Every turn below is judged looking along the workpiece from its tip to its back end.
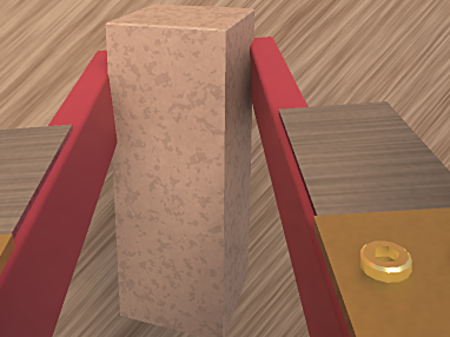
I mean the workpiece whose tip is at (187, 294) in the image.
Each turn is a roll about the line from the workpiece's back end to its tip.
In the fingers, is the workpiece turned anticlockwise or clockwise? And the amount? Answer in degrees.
Anticlockwise, 18°

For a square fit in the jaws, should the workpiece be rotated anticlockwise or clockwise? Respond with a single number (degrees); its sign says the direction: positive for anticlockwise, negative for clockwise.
-18
